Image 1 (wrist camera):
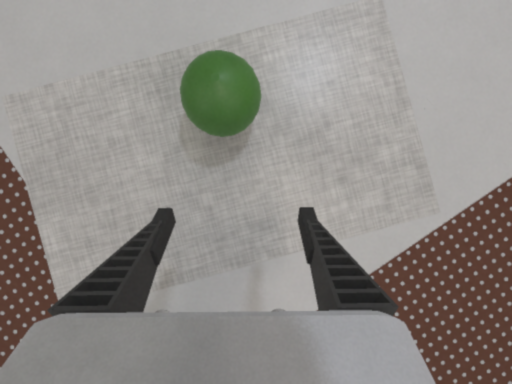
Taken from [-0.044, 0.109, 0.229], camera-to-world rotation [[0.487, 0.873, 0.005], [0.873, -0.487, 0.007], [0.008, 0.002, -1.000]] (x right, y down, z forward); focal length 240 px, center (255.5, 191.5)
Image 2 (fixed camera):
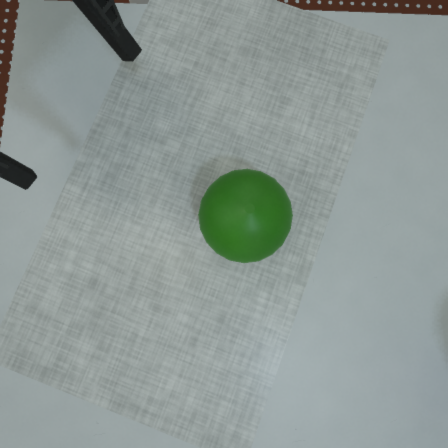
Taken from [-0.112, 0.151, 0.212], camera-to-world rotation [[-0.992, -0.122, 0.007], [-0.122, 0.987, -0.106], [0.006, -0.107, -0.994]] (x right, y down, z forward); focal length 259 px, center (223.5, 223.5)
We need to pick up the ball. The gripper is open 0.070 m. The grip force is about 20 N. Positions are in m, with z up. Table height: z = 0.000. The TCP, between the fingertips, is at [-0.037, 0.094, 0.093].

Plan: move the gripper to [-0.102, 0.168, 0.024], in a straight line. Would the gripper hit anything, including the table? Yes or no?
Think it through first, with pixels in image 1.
Path of the gripper's tip: [236, 214] to [280, 99]
Height above the table: 0.093 m to 0.024 m
After 0.079 m, a finger hits the ball at [217, 122].
Answer: Yes
